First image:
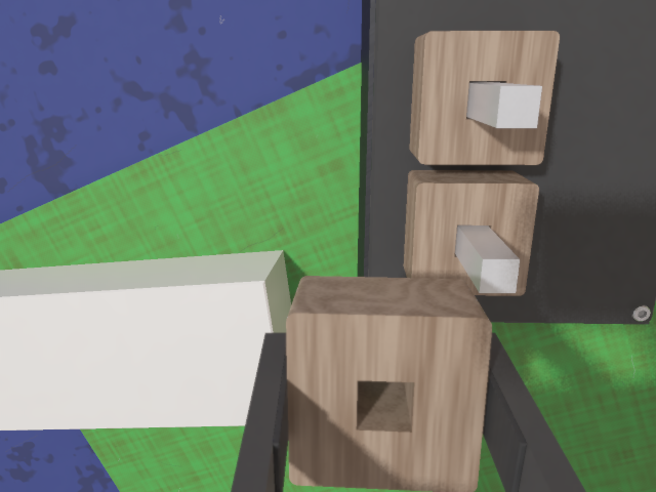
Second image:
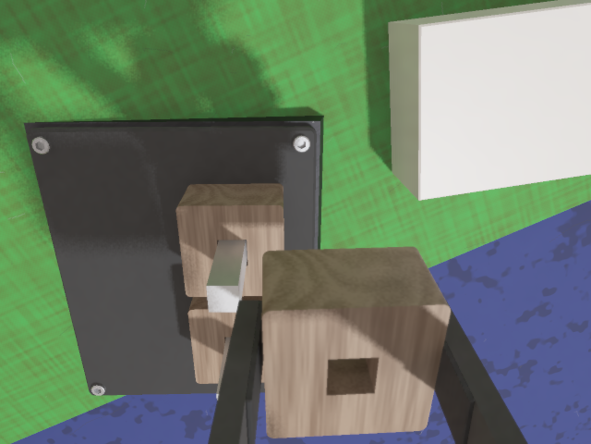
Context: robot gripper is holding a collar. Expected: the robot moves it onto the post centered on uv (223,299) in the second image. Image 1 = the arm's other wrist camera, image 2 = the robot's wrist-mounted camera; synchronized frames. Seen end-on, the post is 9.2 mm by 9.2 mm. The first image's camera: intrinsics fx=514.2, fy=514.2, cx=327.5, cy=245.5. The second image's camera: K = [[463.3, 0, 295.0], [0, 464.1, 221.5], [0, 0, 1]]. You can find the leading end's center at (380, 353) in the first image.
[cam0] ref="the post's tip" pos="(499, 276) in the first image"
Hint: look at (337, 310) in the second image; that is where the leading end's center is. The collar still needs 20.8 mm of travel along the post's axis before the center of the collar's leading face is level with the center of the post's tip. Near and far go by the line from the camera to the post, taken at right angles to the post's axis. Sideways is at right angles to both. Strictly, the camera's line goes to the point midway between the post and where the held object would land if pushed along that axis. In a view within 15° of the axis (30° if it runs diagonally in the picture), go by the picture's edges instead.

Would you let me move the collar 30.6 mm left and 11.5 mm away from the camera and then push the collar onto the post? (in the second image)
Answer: Not yet. Swing the collar's tail end 2° left and 4° toward the camera, pivoting on its leading end. Then make that move, and guide it straight on.
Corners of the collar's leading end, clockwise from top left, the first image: (299, 275), (468, 278), (456, 427), (301, 420)
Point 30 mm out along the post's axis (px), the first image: (543, 333)
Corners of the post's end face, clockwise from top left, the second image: (206, 286), (238, 285), (239, 311), (208, 312)
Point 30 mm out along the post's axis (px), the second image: (208, 371)
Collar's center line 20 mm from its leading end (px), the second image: (351, 372)
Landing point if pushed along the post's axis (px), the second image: (329, 267)
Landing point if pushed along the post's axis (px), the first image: (375, 312)

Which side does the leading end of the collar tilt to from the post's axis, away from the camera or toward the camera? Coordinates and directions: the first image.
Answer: Away

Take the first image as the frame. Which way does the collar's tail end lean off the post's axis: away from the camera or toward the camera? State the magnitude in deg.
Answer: Toward, 4°
